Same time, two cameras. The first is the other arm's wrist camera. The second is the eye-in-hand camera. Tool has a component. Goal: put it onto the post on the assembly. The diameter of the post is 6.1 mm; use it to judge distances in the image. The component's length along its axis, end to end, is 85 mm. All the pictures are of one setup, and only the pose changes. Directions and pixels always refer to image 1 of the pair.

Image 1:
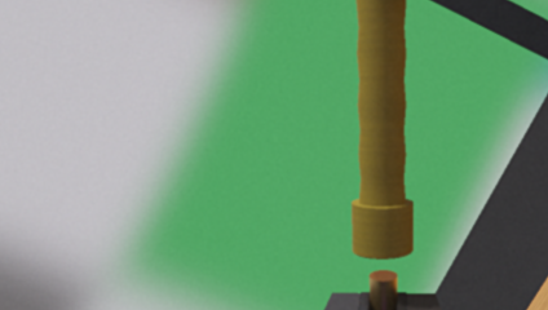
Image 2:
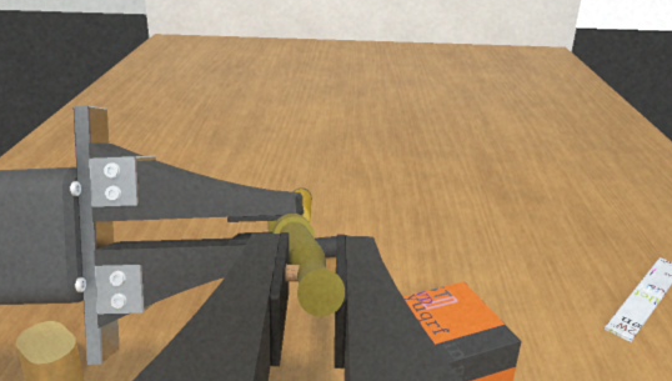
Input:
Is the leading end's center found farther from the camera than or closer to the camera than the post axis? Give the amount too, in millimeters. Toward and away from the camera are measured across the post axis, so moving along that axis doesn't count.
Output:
0.0 mm

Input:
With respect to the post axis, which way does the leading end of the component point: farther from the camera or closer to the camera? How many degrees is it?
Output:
closer, 5.8°

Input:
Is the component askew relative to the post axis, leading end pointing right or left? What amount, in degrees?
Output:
right, 0.1°

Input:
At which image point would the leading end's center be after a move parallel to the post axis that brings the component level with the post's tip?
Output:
[383, 275]

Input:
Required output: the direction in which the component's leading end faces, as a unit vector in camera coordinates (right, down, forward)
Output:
[0.00, 0.98, 0.22]

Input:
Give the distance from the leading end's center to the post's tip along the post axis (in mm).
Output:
5.6 mm

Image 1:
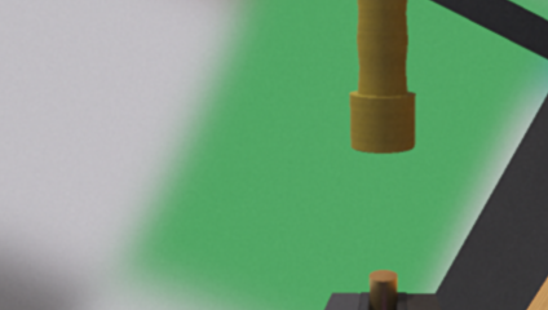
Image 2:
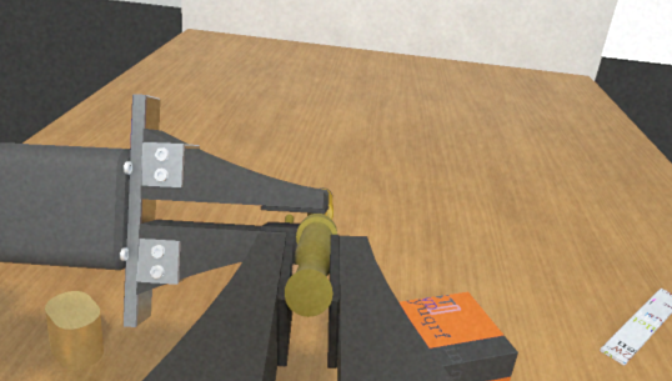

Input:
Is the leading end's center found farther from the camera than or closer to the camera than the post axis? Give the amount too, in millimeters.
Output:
0.0 mm

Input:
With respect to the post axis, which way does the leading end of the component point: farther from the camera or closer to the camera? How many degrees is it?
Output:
0.0°

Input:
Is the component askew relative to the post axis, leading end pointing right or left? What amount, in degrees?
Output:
0.0°

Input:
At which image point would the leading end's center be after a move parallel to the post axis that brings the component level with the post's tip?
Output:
[383, 275]

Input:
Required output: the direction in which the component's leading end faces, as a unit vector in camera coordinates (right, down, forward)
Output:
[-0.01, 0.95, 0.32]

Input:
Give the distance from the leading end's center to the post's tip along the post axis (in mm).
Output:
28.0 mm
